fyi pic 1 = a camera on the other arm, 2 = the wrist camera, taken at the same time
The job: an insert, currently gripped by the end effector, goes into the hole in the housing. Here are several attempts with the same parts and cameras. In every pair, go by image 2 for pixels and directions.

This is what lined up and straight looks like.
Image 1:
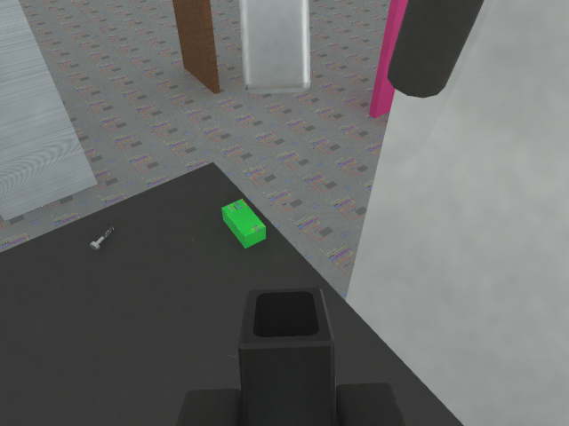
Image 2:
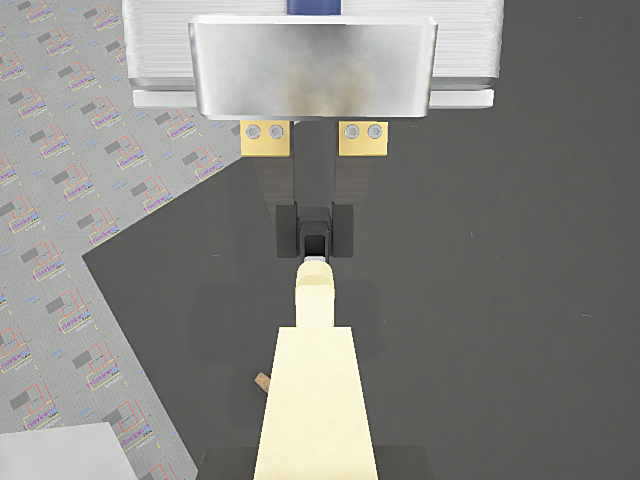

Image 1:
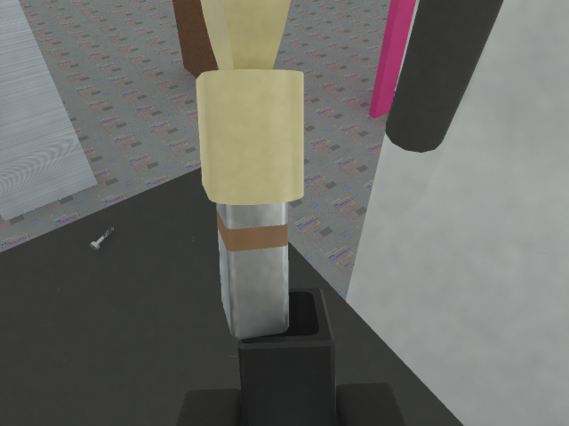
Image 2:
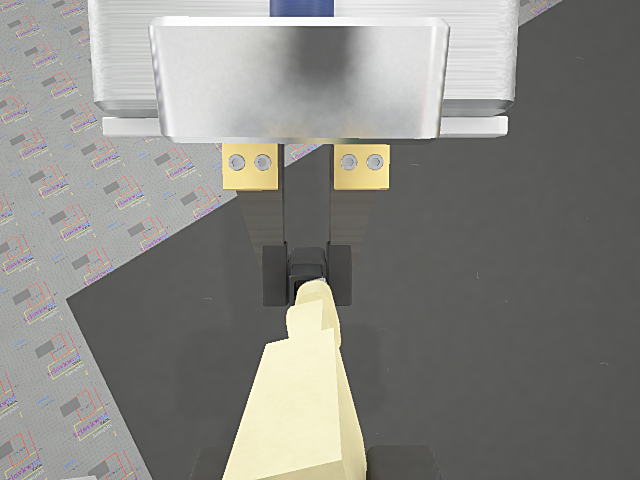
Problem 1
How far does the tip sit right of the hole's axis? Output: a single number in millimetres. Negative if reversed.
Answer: 4

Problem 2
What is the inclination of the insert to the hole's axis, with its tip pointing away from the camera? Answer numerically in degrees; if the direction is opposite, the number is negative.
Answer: 0

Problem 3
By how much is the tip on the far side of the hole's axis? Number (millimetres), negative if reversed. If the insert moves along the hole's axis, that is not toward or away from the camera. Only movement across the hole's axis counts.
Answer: -1
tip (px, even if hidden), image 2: [318, 294]
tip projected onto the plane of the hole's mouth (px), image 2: [318, 294]
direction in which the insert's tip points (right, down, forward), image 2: [0.01, -0.14, 0.99]

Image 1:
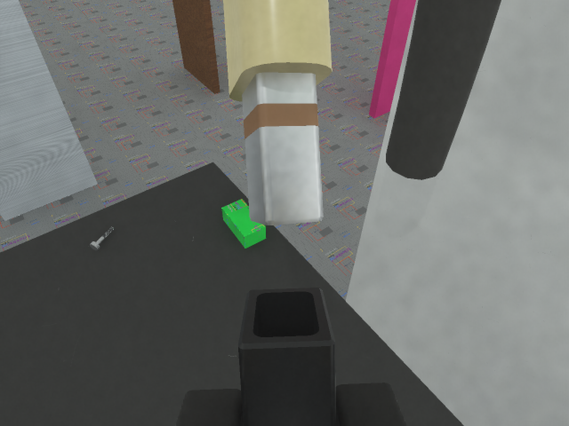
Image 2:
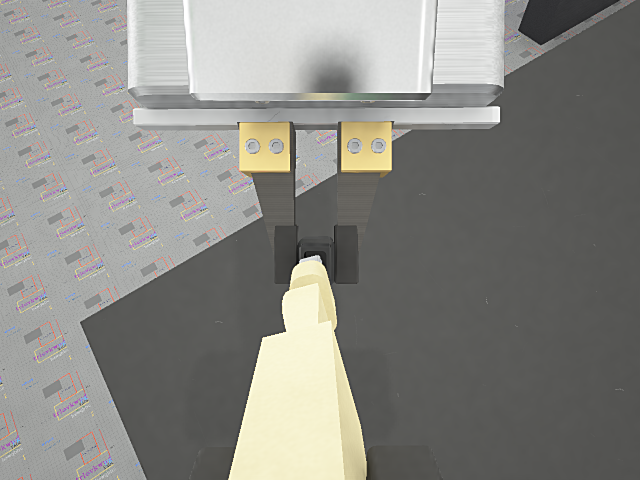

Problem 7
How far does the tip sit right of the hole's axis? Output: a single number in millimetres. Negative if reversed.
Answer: 0

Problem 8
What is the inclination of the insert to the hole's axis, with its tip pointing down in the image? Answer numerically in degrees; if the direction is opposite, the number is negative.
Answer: -11

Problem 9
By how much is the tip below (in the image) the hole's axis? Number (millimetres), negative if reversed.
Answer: 0
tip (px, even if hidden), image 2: [313, 272]
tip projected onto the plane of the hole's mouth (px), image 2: [314, 268]
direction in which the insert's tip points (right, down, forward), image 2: [-0.01, -0.23, 0.97]

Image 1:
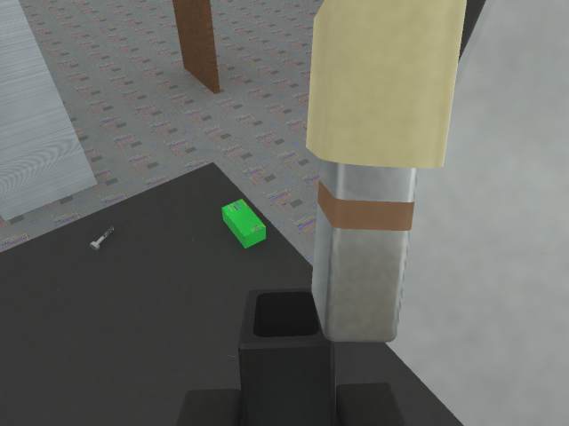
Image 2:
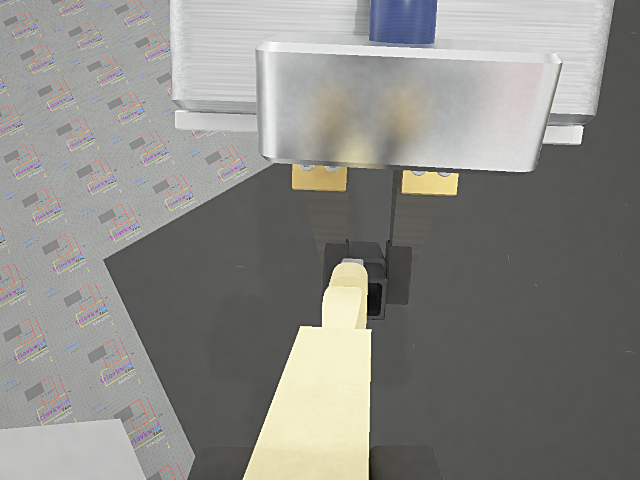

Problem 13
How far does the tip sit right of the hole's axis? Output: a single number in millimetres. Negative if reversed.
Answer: -4

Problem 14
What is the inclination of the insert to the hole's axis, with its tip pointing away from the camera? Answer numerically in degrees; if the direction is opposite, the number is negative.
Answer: 1

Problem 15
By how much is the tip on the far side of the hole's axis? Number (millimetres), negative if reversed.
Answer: -10
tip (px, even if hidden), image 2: [352, 274]
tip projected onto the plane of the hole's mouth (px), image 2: [351, 269]
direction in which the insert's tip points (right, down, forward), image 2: [0.12, -0.22, 0.97]
